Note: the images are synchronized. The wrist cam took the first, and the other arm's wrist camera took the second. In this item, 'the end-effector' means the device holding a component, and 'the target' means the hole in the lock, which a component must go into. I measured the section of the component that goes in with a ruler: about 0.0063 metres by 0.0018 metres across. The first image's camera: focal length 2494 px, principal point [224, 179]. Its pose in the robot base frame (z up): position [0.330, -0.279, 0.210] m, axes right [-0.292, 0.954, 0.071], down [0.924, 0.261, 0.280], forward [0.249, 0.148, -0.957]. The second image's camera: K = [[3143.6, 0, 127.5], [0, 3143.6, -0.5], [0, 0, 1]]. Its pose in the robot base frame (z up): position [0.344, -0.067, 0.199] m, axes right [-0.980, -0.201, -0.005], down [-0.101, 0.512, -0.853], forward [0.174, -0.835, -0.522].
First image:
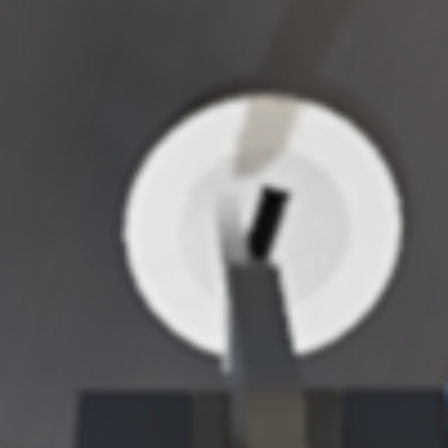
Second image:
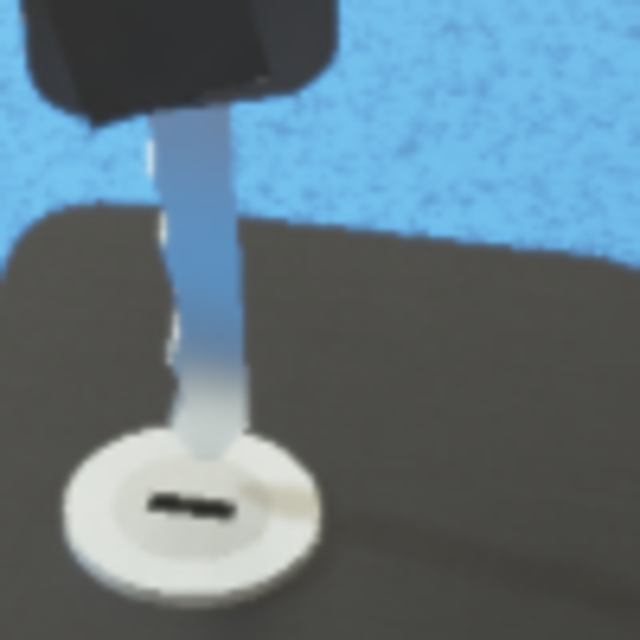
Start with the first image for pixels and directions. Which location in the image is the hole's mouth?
[263, 230]
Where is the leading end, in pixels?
[222, 221]
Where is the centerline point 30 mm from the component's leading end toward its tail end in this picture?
[248, 400]
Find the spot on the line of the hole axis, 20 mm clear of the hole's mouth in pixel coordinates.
[291, 324]
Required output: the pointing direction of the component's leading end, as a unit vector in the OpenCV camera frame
[-0.05, -0.33, 0.94]
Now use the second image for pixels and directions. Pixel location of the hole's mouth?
[192, 506]
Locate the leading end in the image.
[207, 452]
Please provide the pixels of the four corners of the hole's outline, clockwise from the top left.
[151, 491], [238, 502], [233, 522], [145, 511]
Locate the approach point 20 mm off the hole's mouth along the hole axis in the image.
[193, 296]
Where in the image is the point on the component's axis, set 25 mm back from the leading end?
[190, 182]
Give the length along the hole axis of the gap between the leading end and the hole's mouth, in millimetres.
3 mm
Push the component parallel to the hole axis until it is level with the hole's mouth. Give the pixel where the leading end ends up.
[207, 479]
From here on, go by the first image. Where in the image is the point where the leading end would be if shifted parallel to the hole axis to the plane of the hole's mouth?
[220, 210]
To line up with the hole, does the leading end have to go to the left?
no
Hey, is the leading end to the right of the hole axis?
no
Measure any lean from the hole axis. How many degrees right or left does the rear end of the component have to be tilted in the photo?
2° right.
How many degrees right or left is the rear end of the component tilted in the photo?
2° left.
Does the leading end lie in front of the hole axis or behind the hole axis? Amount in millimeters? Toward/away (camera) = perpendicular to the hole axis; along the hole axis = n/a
in front, 2 mm
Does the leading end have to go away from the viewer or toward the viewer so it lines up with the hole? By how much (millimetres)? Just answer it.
away, 2 mm
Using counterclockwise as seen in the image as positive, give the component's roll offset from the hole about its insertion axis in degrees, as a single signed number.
18
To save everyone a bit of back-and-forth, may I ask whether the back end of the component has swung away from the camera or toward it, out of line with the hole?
Away
